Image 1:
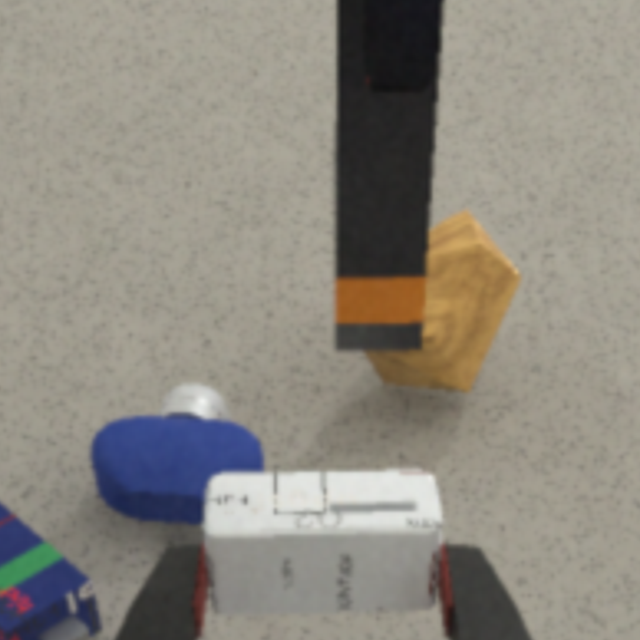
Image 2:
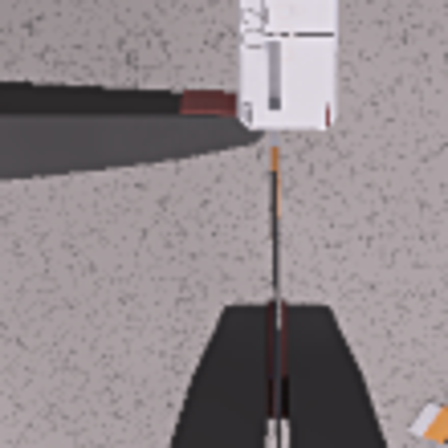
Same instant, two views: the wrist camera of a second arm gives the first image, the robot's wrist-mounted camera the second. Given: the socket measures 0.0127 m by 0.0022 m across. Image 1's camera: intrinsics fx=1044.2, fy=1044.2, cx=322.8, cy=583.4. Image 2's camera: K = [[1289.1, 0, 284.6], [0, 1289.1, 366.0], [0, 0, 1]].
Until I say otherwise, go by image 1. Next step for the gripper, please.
It's lined up and straight, so slide it straight in.
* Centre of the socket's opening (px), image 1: (372, 506)
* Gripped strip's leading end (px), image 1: (377, 349)
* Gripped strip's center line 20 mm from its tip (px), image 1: (383, 197)
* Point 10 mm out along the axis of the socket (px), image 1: (374, 449)
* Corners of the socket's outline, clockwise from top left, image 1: (329, 503), (414, 501), (415, 510), (329, 511)
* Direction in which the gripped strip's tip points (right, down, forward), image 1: [0.00, 0.77, 0.64]
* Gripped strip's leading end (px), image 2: (274, 166)
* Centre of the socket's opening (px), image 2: (272, 75)
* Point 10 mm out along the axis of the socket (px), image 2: (273, 108)
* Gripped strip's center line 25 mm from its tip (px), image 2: (276, 274)
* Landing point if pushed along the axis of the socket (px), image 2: (274, 75)
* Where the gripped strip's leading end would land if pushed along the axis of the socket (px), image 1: (372, 505)
